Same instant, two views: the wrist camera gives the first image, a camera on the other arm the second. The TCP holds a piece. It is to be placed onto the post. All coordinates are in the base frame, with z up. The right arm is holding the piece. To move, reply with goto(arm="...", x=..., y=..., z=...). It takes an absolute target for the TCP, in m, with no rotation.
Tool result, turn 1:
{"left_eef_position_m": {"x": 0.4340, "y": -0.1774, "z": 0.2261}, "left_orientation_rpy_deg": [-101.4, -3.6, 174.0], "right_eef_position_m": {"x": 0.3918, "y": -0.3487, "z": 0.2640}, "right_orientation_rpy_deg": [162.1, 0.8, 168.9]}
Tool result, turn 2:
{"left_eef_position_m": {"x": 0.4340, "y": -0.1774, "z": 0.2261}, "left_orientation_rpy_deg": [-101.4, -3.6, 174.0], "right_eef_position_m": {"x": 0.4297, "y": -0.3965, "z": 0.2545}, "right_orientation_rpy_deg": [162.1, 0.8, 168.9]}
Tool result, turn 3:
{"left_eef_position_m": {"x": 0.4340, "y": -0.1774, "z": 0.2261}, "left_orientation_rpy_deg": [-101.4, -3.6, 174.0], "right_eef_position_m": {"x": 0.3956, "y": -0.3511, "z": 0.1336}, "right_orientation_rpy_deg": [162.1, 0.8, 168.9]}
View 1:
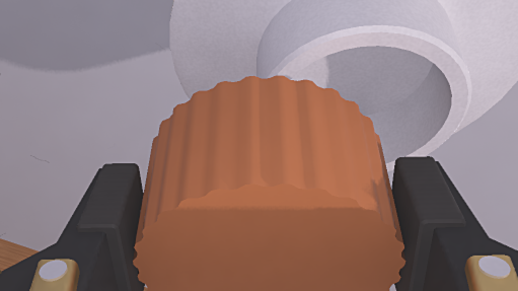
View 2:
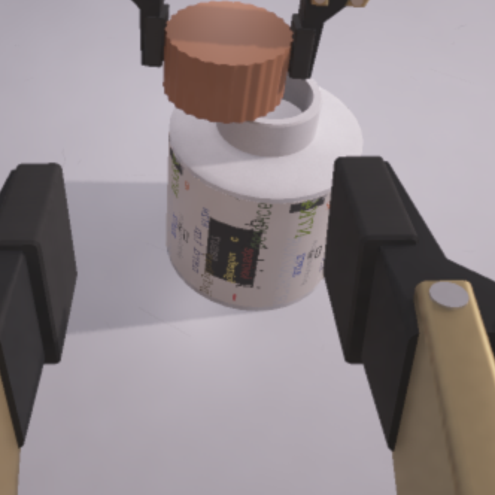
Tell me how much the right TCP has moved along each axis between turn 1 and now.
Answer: {"x": 0.0038, "y": -0.0024, "z": -0.1304}
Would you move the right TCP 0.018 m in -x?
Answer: goto(arm="right", x=0.3776, y=-0.3511, z=0.1336)
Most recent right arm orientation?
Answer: [162.1, 0.8, 168.9]
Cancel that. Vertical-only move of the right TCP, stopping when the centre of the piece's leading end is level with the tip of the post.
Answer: goto(arm="right", x=0.3956, y=-0.3511, z=0.1258)
